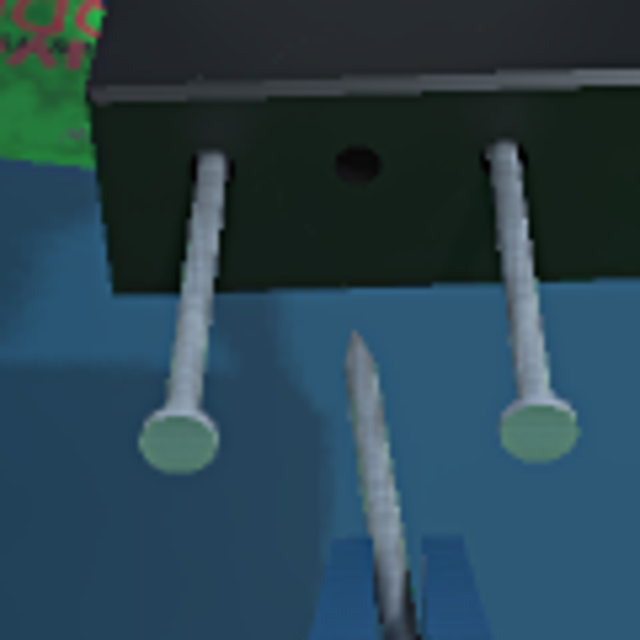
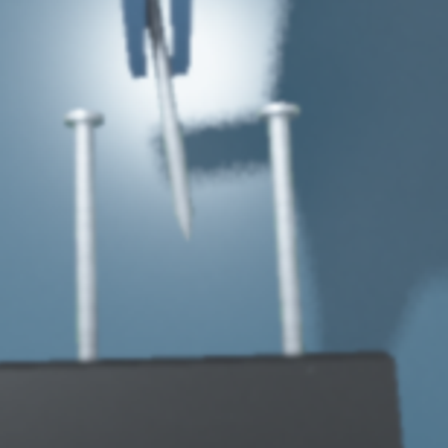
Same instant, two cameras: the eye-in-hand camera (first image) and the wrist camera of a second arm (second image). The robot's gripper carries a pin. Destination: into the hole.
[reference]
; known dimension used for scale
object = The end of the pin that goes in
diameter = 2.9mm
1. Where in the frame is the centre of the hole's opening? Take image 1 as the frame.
[357, 165]
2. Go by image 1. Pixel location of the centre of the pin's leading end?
[354, 333]
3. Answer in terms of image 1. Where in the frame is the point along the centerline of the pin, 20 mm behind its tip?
[380, 500]
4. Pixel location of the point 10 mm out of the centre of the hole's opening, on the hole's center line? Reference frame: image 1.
[357, 229]
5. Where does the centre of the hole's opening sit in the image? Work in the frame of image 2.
[190, 358]
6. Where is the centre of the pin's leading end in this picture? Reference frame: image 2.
[188, 240]
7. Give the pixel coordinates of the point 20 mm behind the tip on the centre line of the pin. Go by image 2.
[169, 117]
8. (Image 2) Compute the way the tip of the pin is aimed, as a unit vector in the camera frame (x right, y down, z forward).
[0.13, 0.96, -0.23]
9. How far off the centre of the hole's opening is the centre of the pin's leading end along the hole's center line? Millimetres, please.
18.0 mm
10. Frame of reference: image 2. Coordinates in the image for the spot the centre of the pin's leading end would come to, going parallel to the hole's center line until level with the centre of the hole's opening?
[193, 359]
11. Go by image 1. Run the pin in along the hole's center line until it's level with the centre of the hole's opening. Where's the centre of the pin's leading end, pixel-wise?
[354, 210]
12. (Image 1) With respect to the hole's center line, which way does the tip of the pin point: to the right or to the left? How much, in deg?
left, 6°
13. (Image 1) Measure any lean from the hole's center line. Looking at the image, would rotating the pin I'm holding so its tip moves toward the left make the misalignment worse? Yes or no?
Yes
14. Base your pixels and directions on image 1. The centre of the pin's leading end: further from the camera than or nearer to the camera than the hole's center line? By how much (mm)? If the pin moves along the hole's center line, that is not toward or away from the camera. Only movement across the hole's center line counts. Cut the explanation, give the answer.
further, 5.7 mm
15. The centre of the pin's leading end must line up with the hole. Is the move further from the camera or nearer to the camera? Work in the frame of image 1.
nearer
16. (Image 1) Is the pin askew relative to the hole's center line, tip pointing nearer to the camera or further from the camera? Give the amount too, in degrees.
0°
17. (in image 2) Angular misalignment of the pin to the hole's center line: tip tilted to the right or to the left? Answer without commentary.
right
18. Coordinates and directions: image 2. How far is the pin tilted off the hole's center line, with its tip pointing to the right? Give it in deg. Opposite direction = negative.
+6
